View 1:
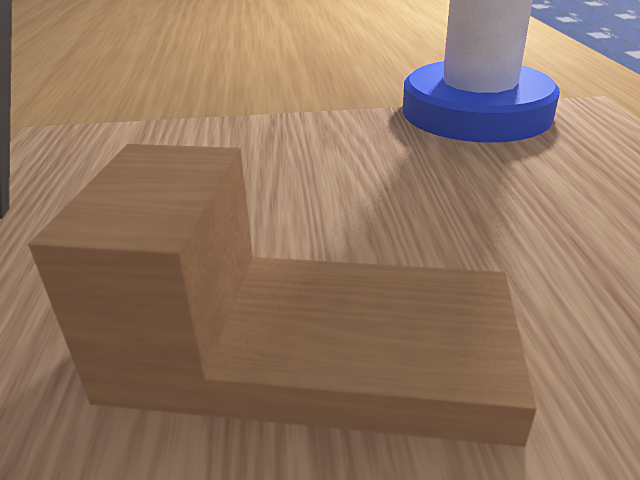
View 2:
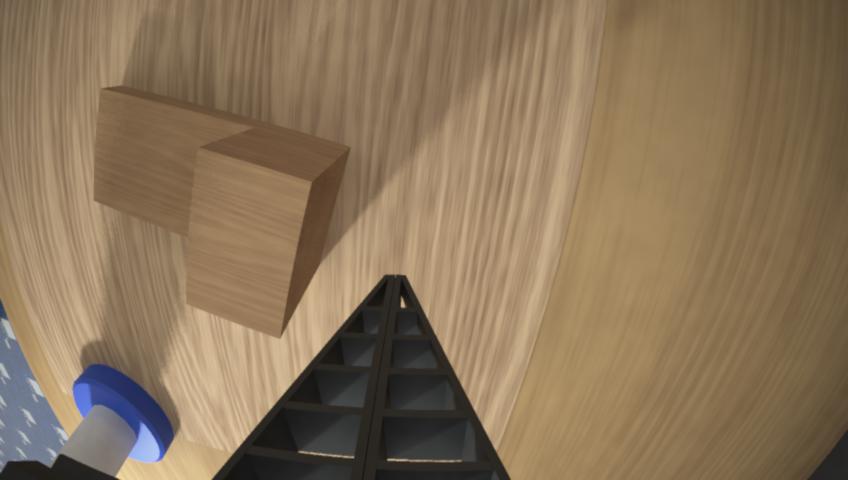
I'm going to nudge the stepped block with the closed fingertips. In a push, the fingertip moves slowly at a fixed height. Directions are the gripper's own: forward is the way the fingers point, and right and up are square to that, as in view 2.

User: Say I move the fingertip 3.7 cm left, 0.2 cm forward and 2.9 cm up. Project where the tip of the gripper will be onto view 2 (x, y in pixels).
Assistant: [276, 197]

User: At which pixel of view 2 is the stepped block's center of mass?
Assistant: [225, 194]

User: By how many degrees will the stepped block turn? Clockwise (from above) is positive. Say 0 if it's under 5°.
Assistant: -12
